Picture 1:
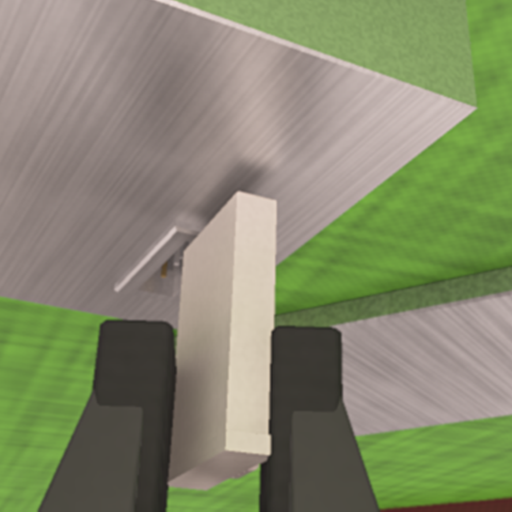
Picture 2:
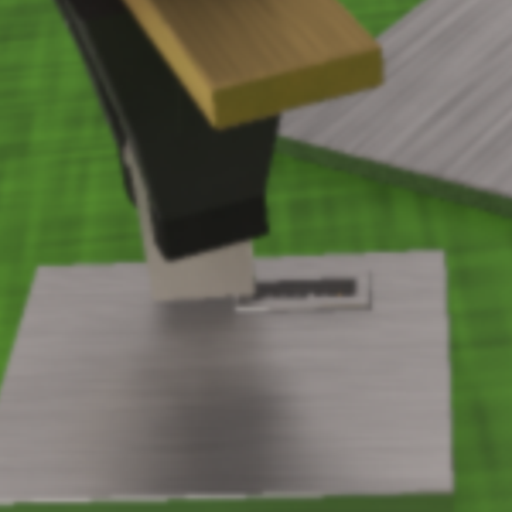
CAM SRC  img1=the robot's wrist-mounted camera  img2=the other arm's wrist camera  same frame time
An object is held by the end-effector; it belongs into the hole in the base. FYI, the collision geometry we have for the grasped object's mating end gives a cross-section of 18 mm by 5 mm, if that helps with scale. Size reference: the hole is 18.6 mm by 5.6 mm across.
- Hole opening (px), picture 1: (179, 270)
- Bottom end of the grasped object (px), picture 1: (227, 225)
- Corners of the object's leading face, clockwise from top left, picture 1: (237, 189), (276, 198), (219, 256), (184, 249)
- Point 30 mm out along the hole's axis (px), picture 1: (161, 493)
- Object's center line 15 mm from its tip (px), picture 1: (221, 340)
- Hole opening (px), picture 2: (303, 288)
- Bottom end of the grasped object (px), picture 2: (204, 290)
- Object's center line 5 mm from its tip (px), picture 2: (201, 267)
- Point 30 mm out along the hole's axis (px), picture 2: (289, 138)
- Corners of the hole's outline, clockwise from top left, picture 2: (252, 281), (356, 277), (355, 295), (250, 299)
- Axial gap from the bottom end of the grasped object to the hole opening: 0.8 mm
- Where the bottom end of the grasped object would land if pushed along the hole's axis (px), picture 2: (205, 294)
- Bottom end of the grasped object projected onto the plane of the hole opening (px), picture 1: (228, 219)
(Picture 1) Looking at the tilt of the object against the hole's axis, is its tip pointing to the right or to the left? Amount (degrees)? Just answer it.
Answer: 0°
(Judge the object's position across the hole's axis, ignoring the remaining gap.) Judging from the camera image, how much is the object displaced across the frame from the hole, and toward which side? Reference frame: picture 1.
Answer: 6.0 mm toward the right
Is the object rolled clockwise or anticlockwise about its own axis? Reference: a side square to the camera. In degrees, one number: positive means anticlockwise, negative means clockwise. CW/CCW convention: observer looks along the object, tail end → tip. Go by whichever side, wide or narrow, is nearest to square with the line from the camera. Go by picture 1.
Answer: -21
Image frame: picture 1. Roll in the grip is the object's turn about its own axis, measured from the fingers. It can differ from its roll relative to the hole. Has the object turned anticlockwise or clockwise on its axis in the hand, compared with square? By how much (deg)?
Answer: Clockwise, 21°
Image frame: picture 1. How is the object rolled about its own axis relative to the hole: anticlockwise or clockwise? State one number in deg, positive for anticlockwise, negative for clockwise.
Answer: +3
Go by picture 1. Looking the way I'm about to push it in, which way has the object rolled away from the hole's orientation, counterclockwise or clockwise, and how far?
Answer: Counterclockwise, 3°.
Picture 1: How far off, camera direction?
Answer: 16.5 mm too close to the camera.
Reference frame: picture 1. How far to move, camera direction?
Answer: 16.5 mm away from the camera.
